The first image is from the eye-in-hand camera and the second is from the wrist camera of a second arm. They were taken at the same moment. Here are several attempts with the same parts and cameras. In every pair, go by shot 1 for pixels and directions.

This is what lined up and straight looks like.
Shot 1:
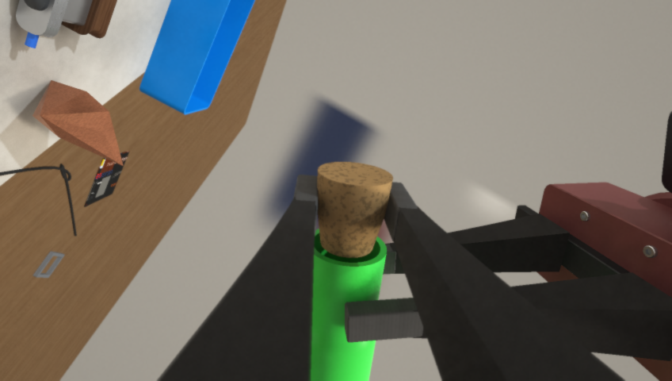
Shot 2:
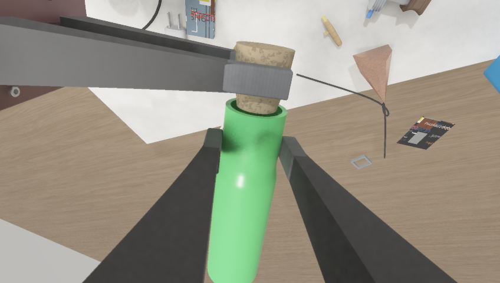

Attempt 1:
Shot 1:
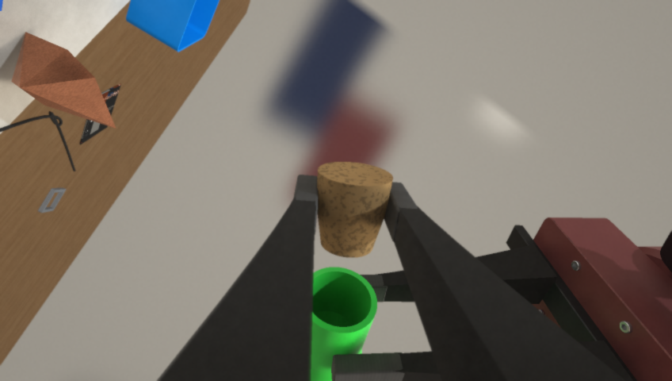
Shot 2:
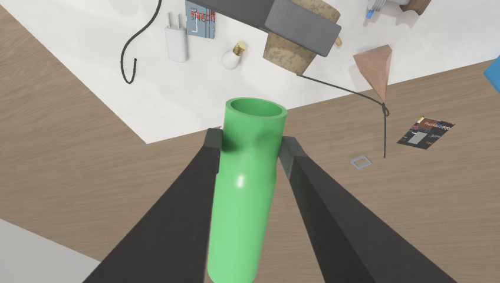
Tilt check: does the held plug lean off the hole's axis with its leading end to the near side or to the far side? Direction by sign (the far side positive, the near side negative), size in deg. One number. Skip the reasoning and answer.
-15
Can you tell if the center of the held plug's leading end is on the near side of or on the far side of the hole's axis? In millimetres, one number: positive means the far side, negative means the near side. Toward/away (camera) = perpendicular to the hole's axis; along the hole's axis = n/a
9.2
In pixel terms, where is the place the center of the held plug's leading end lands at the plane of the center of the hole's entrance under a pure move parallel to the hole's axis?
(337, 278)

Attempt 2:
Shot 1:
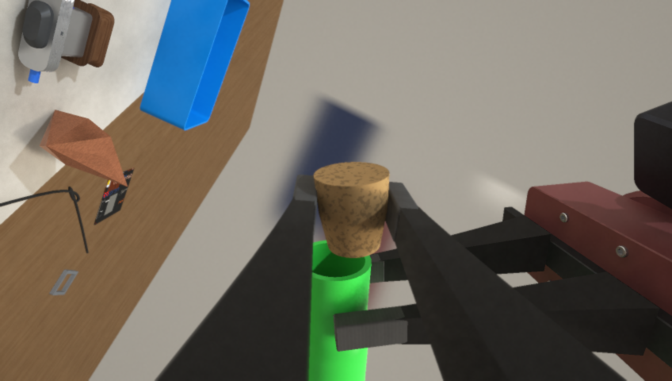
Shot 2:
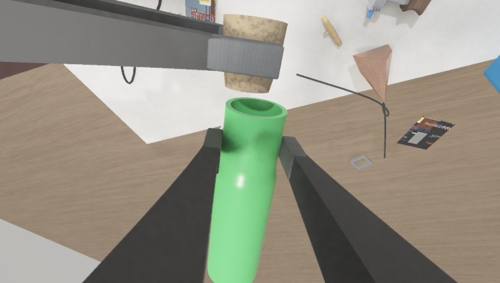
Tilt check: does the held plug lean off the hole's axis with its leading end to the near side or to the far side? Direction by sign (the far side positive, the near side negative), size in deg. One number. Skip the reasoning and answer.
1
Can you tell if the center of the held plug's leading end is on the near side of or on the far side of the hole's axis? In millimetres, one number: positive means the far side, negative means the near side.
-5.6
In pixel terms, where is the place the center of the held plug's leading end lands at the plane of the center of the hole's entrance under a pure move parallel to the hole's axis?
(352, 266)

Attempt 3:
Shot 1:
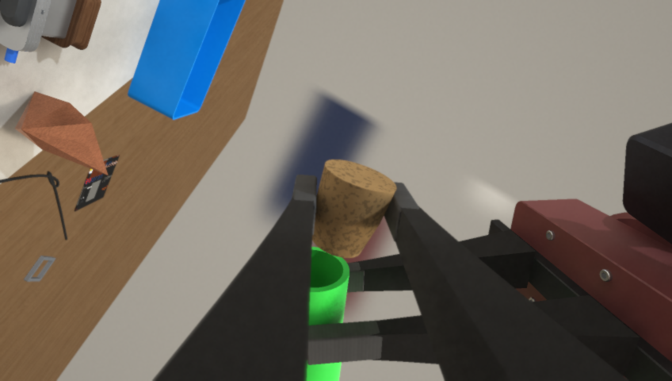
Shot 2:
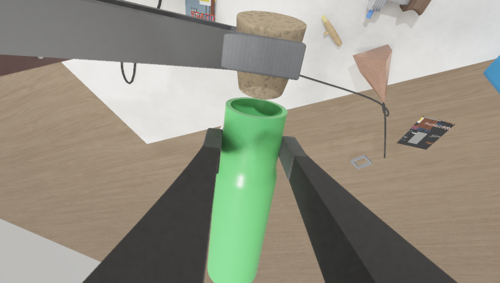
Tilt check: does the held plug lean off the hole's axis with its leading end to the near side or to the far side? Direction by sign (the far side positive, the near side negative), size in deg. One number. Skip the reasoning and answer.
0
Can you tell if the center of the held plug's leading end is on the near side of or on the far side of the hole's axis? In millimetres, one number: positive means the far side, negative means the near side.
0.8
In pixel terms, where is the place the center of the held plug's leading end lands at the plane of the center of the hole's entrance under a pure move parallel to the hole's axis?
(333, 268)
